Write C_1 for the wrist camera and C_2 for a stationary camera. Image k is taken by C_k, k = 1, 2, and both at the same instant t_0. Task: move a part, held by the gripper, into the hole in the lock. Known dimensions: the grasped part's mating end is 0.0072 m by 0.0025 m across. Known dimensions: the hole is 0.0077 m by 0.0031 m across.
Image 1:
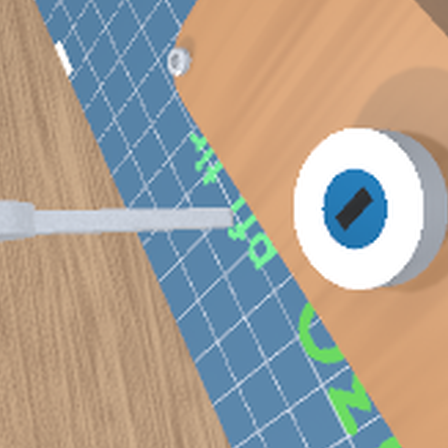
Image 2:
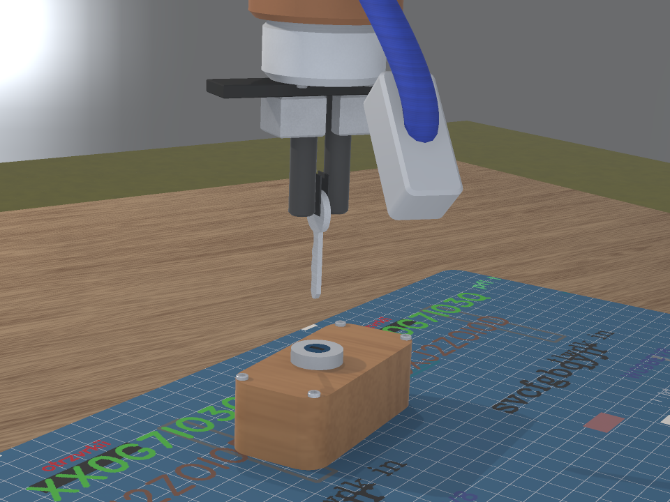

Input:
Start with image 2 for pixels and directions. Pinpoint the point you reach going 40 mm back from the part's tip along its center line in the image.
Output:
(318, 218)

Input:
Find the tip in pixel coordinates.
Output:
(315, 297)

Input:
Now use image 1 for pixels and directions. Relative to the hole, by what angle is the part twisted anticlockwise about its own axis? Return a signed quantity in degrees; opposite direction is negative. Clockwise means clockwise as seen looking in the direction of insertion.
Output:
-36

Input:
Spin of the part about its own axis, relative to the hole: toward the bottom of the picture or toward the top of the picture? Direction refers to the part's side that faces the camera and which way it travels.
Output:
down

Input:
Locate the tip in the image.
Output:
(228, 218)

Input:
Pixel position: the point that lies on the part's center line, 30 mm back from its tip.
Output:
(47, 223)

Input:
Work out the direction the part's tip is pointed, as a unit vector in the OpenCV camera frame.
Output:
[0.76, -0.01, 0.65]

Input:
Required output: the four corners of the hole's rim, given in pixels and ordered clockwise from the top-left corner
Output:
(363, 185), (373, 199), (344, 231), (334, 217)

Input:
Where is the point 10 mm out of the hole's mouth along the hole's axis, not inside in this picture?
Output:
(312, 209)

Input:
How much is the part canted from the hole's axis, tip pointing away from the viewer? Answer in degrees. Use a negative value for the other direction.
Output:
0

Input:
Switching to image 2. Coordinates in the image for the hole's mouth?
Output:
(317, 348)

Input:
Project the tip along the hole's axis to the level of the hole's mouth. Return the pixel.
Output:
(313, 346)

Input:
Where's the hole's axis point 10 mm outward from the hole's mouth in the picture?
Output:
(317, 329)

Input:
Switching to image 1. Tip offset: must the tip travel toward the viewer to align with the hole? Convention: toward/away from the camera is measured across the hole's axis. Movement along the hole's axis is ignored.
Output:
yes

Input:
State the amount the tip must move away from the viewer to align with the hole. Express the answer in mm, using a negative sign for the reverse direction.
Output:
-2.5

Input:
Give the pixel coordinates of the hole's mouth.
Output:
(353, 208)

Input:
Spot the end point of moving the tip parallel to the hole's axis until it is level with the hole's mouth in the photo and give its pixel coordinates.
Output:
(341, 215)
